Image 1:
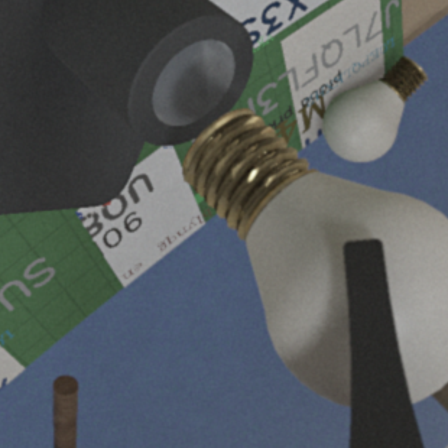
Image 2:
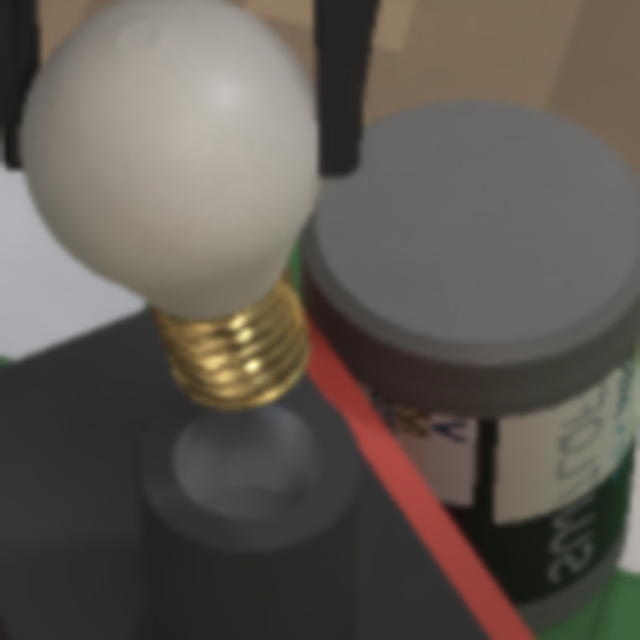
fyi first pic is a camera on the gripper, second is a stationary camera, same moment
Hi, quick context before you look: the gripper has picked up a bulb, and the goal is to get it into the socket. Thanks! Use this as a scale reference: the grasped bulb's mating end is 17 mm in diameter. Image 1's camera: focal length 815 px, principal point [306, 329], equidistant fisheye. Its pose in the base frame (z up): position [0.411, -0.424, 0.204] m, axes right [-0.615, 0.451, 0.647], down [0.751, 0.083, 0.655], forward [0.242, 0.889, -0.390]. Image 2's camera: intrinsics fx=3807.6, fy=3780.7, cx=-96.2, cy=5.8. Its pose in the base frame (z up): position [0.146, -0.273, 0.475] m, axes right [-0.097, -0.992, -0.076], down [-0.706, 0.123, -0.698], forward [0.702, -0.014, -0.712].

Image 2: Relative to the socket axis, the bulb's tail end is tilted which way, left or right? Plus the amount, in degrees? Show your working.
Leading end at [243, 359]
50 mm back along its center line: [148, 66]
If it were straight, that would be at [237, 71]
The difference has a component of 89.3 px left
At about 9.17 px/mm, that's 89.3 / 9.17 = 9.7 mm
Its tail end leans asin(9.7 / 50) = 11° that way, so its leading end points right
Answer: 11° left
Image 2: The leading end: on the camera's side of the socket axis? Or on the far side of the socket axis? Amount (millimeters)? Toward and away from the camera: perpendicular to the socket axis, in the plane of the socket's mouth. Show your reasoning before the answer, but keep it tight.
Image 2: leading end at [243, 359], socket at [247, 459]
Image 1: leading end at [218, 144], socket at [194, 83]
Let g be the gap along the axis, d the offset away from image 2's camera, and s the offset to the right in image 2
s ≈ -0.3 mm
In image 2 it looks 11.8 mm out along the axis: 0.61 g + 0.79 d = 11.8
In image 1 it looks 9.8 mm out along the axis: 0.76 g - 0.02 d - 0.65 s = 9.8
Solving: g = 12.8 mm, d = 5.1 mm
Answer: 5.1 mm to the far side
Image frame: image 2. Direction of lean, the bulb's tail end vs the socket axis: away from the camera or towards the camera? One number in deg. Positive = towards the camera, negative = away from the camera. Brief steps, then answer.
If it were straight, the bulb would be seen about 39° from end-on
It's seen about 42° from end-on
Its tail end leans 42 - 39 = 3° away from the camera, so its leading end points towards the camera
Answer: -3
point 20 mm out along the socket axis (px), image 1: [265, 144]
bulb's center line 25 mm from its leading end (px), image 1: [319, 245]
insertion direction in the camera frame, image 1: [-0.65, -0.66, 0.39]
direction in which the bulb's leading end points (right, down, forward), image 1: [-0.68, -0.71, 0.20]
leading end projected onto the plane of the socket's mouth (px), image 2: [244, 425]
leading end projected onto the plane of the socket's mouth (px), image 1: [175, 106]
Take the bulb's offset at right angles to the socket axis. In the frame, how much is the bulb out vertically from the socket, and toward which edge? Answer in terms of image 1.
5.2 mm, toward the bottom edge
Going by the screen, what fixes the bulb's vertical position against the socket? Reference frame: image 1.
Bring it higher
